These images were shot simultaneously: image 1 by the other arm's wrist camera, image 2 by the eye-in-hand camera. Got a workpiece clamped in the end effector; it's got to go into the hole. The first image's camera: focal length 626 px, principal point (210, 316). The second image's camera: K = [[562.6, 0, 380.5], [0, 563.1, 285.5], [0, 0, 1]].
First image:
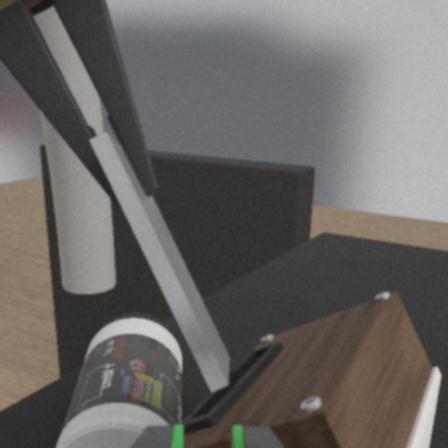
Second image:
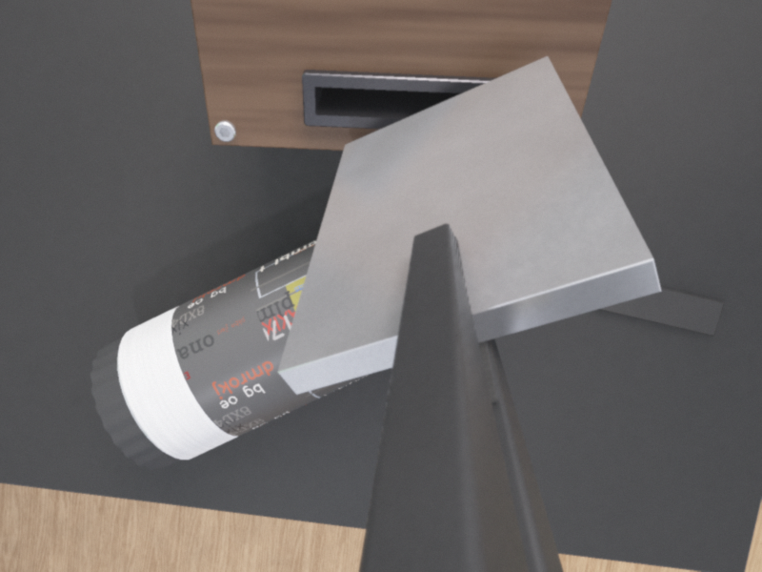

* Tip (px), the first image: (222, 373)
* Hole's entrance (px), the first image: (233, 379)
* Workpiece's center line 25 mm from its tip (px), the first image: (195, 317)
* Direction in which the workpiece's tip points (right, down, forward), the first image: [0.43, 0.90, 0.06]
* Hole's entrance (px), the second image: (423, 105)
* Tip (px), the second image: (444, 112)
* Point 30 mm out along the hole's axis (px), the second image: (428, 145)
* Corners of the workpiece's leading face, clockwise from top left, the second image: (345, 144), (547, 55), (554, 77), (354, 162)
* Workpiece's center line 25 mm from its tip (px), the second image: (445, 148)
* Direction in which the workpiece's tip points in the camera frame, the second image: [0.08, -0.62, 0.78]
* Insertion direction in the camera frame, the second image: [0.01, -0.61, 0.79]
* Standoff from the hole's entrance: 6 mm
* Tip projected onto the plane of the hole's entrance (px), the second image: (442, 106)
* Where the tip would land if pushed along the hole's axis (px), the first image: (228, 385)
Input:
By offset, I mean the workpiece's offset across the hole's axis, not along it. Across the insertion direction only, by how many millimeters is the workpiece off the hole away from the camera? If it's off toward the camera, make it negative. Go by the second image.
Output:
+1 mm
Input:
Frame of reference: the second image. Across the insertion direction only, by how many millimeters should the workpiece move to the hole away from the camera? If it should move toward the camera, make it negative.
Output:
-1 mm
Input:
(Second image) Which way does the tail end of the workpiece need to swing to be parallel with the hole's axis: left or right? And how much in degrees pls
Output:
3.8 deg right
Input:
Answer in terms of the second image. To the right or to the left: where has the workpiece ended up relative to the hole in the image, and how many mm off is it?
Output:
To the right, 6 mm
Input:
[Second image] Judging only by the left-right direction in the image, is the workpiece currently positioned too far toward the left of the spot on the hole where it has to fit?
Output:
No
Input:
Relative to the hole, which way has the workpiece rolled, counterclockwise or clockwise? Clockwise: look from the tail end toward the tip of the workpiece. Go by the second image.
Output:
Counterclockwise
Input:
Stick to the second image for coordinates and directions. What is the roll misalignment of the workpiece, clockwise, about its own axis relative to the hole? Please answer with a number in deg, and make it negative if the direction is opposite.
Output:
-28.3
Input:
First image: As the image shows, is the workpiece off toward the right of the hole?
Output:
No
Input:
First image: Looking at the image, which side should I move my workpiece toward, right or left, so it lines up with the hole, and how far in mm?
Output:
Right, 3 mm
